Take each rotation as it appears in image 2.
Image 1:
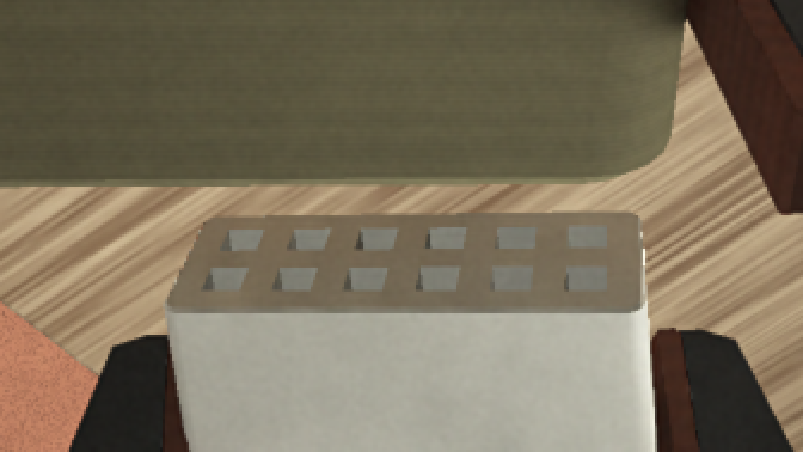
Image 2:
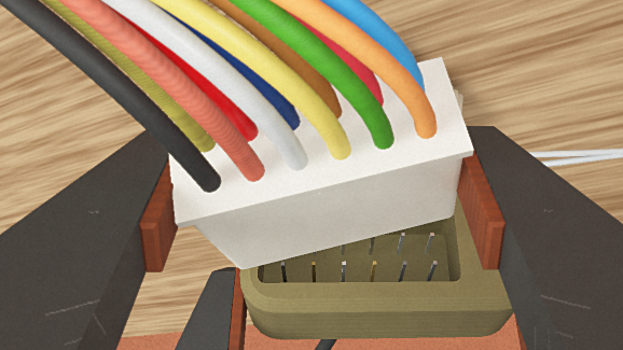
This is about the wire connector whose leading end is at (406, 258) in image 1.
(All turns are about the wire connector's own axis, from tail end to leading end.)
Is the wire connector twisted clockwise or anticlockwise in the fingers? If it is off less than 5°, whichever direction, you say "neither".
anticlockwise
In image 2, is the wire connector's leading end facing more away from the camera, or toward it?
away
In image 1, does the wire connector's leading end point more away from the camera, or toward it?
toward
